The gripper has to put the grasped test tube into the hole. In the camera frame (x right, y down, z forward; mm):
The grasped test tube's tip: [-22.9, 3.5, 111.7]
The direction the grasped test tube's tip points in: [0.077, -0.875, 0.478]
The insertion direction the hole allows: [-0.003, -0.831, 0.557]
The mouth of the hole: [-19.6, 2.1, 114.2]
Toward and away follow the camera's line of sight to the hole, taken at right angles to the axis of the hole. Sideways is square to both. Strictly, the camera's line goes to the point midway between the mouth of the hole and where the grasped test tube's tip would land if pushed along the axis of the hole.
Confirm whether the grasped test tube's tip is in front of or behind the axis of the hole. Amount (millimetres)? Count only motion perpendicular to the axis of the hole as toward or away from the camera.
0.6 mm in front
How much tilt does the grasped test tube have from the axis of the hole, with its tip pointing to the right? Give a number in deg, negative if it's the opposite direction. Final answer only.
3
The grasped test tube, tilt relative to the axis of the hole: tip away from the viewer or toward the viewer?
toward
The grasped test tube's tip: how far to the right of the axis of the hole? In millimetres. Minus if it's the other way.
-3.5
